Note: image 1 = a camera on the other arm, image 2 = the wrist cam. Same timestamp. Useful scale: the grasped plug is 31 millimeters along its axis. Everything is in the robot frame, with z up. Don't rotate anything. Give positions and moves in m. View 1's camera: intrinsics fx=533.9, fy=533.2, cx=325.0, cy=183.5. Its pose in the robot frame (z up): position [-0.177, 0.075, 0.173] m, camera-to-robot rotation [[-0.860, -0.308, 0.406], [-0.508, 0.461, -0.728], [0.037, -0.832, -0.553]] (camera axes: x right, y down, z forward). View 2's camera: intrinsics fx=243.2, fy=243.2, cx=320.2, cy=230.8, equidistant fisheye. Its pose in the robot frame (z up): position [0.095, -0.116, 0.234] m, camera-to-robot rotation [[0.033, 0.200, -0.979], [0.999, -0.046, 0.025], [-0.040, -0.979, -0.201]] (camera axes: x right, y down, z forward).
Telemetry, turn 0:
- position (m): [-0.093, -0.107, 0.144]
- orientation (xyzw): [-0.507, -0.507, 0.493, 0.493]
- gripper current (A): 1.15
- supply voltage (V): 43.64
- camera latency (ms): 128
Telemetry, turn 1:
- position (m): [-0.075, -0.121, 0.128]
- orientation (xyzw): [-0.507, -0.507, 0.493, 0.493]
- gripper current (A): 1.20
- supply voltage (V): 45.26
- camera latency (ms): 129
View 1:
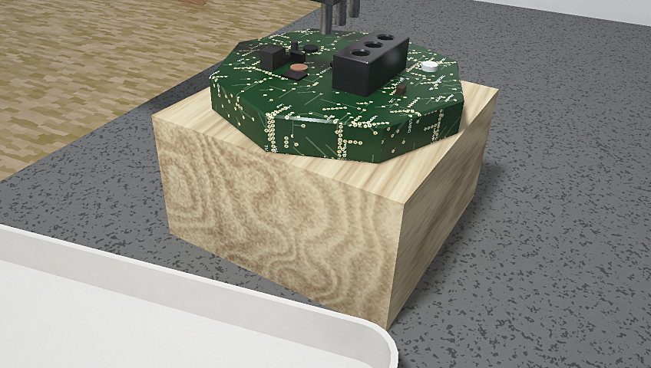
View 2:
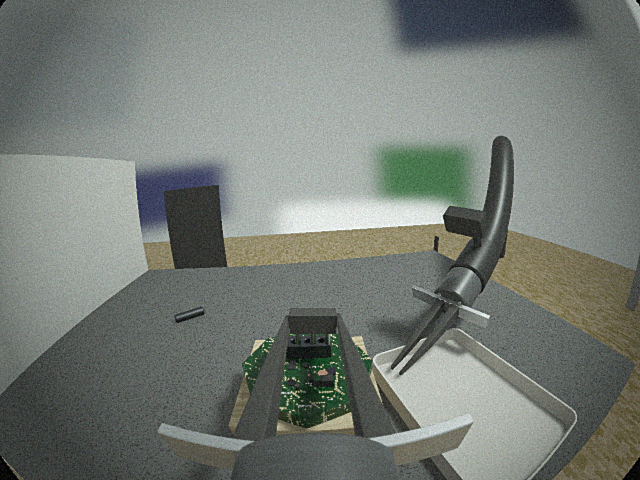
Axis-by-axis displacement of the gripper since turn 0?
[0.018, -0.014, -0.016]
